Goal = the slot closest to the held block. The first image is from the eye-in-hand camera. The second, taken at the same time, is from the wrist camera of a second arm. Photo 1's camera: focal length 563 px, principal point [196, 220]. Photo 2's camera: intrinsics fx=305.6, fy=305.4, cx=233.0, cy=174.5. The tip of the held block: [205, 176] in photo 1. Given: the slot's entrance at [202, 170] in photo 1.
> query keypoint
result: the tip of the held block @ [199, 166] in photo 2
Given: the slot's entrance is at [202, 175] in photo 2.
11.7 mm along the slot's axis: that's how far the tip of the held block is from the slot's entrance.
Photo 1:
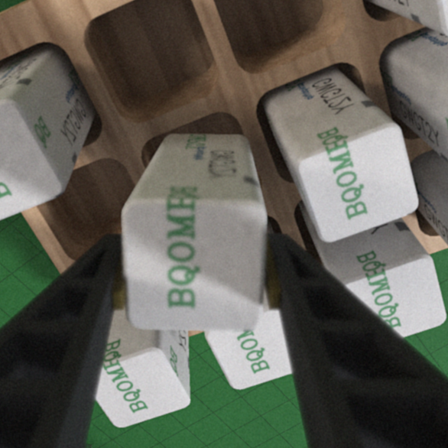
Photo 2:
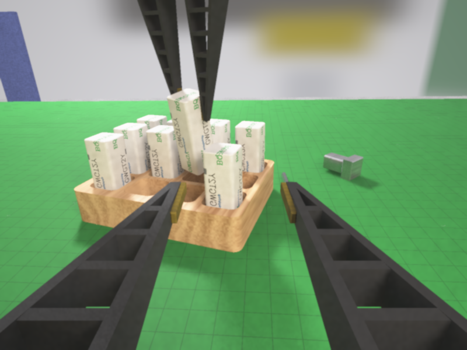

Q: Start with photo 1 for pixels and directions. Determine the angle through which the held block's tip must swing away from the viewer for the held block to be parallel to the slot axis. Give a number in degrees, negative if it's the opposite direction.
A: -11.0
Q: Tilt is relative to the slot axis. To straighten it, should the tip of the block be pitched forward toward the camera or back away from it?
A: The tip should be pitched forward toward the camera.
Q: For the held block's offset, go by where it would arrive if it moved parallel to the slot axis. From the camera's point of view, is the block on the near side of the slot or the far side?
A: The near side.
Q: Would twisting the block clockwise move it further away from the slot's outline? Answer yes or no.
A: Yes
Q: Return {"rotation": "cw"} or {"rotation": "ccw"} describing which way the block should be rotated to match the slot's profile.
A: {"rotation": "ccw"}
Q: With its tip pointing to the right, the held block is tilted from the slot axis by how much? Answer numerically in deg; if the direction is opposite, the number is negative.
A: +3.3
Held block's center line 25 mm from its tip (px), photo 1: [203, 196]
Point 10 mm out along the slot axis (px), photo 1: [203, 182]
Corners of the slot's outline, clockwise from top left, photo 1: [133, 145], [232, 105], [267, 195], [175, 229]
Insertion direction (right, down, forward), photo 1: [-0.03, -0.48, 0.88]
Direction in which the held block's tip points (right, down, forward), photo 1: [0.05, -0.31, 0.95]
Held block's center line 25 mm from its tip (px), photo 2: [195, 145]
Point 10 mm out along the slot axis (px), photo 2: [201, 166]
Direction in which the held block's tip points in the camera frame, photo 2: [0.08, 0.82, 0.57]
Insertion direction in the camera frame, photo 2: [0.02, 0.92, 0.40]
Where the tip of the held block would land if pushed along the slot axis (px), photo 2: [199, 176]
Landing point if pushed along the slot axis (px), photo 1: [204, 162]
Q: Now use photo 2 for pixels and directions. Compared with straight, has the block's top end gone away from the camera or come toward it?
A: Toward
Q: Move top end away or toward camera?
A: away
